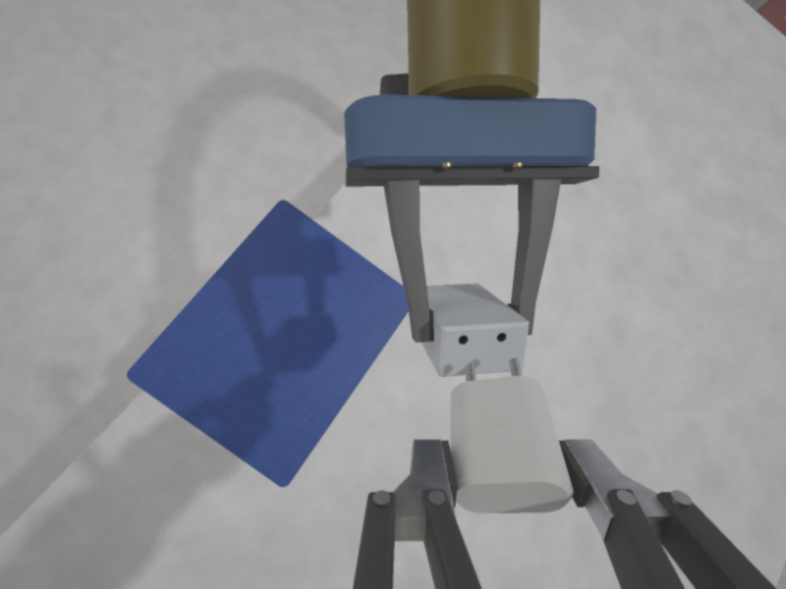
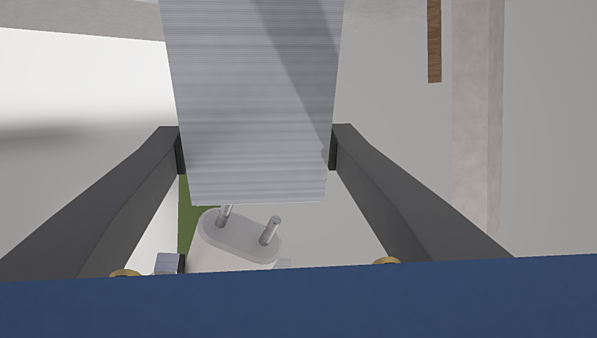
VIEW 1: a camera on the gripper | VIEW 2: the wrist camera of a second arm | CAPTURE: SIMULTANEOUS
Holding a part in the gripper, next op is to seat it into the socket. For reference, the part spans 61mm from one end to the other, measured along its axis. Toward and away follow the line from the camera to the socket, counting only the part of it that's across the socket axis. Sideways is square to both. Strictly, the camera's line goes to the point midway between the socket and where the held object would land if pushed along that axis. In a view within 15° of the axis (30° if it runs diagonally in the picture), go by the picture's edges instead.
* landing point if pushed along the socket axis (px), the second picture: (252, 182)
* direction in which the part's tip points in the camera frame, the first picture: [0.15, -0.51, 0.85]

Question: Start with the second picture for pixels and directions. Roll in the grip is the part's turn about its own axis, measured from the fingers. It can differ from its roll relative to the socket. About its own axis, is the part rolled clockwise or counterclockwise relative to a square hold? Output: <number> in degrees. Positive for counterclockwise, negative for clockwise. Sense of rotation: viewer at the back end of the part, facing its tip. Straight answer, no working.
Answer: 17.2
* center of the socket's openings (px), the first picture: (482, 338)
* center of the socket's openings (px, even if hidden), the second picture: (253, 194)

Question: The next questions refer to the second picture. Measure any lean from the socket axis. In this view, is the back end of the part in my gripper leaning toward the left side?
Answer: Yes

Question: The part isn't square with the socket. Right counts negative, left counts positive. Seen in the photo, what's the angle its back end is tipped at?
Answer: 16.3°

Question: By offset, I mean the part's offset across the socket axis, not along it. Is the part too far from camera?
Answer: Yes

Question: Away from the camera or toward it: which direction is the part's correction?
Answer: Toward the camera.

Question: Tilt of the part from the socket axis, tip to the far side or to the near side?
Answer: near side

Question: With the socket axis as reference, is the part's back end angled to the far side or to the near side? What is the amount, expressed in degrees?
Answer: far side, 13.5 degrees
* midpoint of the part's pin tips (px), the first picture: (491, 363)
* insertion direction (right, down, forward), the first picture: [-0.14, -0.31, 0.94]
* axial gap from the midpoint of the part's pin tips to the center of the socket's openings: 12.8 mm
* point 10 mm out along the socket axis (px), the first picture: (491, 347)
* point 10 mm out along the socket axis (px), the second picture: (254, 215)
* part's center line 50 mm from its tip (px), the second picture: (225, 268)
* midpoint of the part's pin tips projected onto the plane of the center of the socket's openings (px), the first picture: (480, 350)
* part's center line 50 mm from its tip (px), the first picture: (505, 464)
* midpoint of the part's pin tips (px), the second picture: (253, 209)

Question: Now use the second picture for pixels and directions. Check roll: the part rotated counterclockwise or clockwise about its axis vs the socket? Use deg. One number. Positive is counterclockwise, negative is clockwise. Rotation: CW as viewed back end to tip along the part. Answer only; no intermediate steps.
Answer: 16.8

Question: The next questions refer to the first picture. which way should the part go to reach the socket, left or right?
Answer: right

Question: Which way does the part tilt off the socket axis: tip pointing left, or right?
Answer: right

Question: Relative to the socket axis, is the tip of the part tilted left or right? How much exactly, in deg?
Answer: right, 21.0 degrees
